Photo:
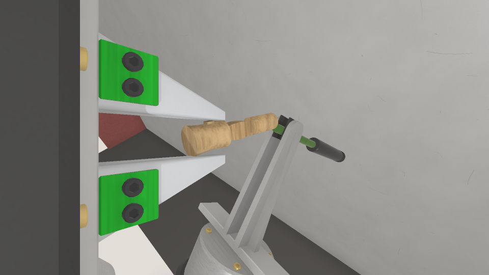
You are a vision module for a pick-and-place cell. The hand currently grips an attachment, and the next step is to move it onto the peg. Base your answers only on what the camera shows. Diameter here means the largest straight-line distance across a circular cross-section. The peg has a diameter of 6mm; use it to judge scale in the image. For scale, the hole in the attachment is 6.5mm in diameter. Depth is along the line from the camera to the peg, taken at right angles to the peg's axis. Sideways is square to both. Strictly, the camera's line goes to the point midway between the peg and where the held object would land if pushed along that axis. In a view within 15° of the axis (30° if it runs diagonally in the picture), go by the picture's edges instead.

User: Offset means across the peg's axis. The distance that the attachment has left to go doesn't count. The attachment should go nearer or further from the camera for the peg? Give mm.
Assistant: Nearer, 2 mm.
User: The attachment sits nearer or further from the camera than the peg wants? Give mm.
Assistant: Further, 2 mm.
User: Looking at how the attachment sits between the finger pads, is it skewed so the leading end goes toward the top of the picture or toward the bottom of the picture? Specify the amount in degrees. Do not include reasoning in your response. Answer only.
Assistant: Up, 13 deg
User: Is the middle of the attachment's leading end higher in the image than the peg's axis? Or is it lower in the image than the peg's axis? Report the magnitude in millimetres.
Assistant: Higher, 3 mm
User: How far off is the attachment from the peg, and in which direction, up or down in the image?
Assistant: 3 mm up
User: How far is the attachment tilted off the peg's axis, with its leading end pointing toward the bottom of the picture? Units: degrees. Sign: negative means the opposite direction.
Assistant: -25
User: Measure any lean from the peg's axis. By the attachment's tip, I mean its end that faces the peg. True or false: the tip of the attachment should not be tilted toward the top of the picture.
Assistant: True
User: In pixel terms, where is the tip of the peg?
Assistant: [276, 127]
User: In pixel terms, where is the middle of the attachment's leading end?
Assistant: [271, 120]
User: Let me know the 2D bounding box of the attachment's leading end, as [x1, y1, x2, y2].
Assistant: [265, 112, 278, 128]
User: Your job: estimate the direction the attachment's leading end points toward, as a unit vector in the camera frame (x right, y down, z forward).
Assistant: [0.73, -0.22, 0.65]
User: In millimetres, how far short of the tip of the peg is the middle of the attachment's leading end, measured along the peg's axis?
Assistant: 5 mm
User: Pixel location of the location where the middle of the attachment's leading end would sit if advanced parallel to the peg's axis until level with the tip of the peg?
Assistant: [276, 123]
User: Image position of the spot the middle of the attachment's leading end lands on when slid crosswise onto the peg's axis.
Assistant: [271, 125]
